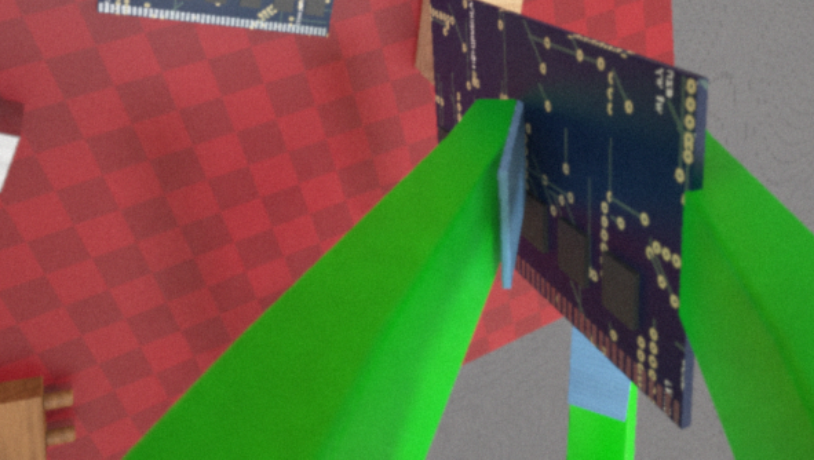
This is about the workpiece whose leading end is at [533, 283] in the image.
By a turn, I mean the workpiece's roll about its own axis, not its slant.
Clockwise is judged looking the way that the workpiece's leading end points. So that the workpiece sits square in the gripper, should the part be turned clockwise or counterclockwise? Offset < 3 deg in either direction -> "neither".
Clockwise
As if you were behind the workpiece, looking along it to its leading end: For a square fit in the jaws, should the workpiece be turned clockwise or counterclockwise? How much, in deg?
29.8 deg clockwise
